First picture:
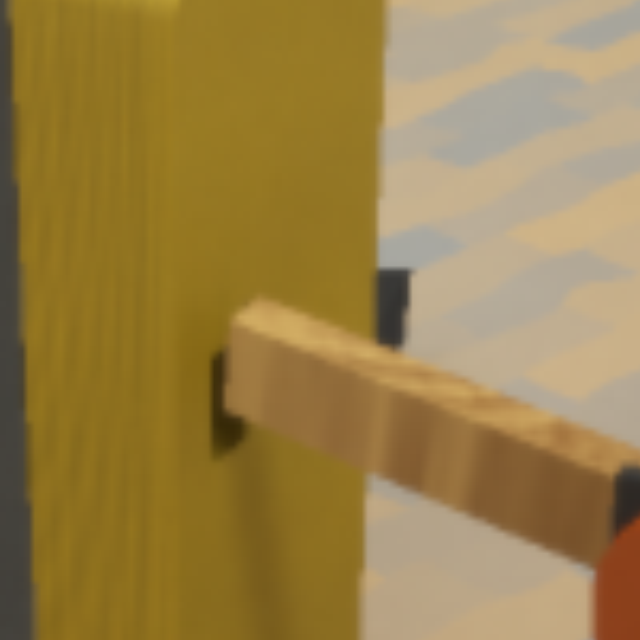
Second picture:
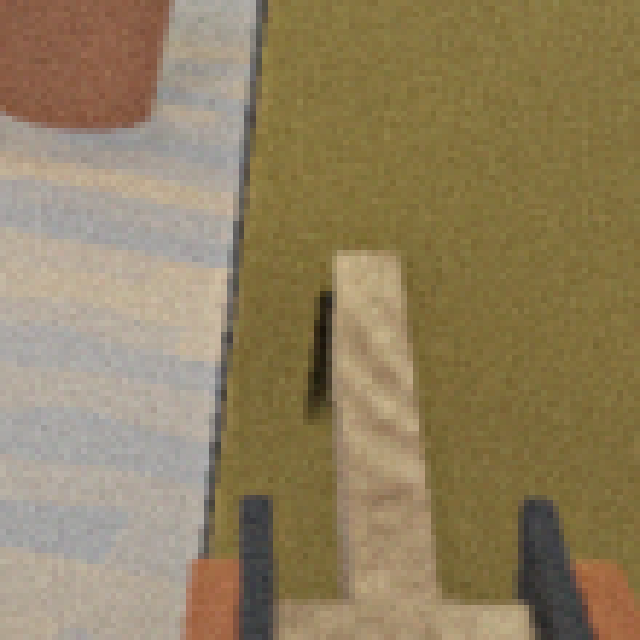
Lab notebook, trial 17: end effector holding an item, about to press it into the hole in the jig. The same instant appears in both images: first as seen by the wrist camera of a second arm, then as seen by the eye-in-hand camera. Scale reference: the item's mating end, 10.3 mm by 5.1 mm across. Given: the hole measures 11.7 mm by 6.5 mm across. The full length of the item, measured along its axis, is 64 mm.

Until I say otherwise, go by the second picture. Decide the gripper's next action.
Tilt the item's back end 7° toward the camera, pivoting on its tip. Roll it 5° clockwise, as seen from its back end. Move the item 1.6 mm left and 4.8 mm away from the camera. Then push it straight in.
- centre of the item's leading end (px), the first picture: (239, 352)
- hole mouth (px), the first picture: (229, 398)
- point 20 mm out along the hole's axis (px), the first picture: (417, 455)
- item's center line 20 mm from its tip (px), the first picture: (427, 430)
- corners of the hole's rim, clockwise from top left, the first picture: (211, 357), (247, 331), (246, 438), (210, 466)
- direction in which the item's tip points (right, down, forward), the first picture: [-0.80, -0.36, 0.48]
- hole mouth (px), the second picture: (350, 360)
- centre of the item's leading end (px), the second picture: (364, 308)
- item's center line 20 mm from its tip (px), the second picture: (375, 451)
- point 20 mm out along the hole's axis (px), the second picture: (362, 477)
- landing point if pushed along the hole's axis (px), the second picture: (363, 304)
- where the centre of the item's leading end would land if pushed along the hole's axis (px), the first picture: (232, 350)
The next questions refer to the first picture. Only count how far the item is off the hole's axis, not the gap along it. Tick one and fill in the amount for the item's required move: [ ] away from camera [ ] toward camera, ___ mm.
Away from camera, 2.2 mm
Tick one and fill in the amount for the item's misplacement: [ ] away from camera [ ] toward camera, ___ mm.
Toward camera, 2.2 mm
